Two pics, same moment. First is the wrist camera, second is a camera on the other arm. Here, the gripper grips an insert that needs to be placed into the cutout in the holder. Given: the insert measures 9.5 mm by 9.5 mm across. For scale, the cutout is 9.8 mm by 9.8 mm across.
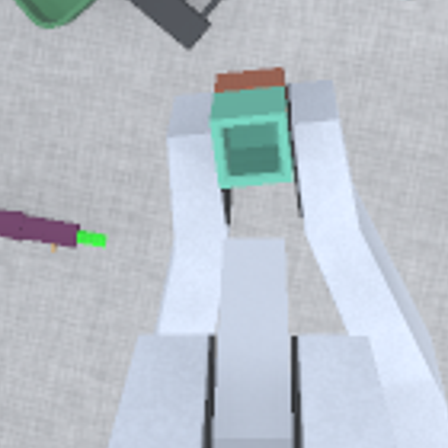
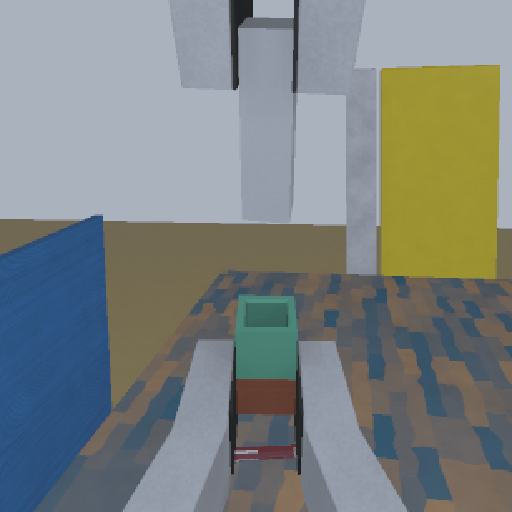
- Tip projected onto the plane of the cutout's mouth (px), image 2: (267, 327)

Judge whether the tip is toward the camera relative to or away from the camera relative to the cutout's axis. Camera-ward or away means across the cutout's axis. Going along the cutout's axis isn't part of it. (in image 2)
Toward

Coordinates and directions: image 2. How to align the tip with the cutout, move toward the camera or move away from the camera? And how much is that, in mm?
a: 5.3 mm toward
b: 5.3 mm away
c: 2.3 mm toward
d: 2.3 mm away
b
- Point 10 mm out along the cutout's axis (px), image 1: (250, 176)

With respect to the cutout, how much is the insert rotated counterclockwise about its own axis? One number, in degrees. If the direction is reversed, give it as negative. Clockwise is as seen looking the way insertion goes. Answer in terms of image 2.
-7

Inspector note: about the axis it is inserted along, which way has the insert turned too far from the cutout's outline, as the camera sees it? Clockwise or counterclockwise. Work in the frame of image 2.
clockwise
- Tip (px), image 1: (253, 263)
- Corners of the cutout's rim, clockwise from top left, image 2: (246, 300), (286, 300), (287, 326), (244, 325)
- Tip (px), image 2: (268, 209)
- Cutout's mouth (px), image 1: (251, 151)
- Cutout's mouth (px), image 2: (266, 312)
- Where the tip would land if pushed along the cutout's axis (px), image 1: (256, 177)
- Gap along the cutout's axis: 29.2 mm
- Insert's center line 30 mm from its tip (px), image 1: (252, 415)
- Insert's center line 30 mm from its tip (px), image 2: (269, 68)

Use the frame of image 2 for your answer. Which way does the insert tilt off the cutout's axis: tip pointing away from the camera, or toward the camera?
Away

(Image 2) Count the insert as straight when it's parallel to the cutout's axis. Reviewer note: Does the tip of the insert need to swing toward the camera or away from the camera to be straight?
The tip needs to swing 7° toward the camera.

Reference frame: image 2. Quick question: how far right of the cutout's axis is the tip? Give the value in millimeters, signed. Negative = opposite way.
+0.4
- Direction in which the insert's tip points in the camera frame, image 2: [0.00, 0.90, 0.43]
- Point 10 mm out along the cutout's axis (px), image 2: (266, 275)
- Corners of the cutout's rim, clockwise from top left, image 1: (221, 129), (275, 124), (281, 172), (228, 178)

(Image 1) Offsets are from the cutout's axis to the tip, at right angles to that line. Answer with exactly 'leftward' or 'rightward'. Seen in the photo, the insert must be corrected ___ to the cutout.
leftward

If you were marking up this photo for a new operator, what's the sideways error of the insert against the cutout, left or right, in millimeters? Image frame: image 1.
Right, 1.2 mm
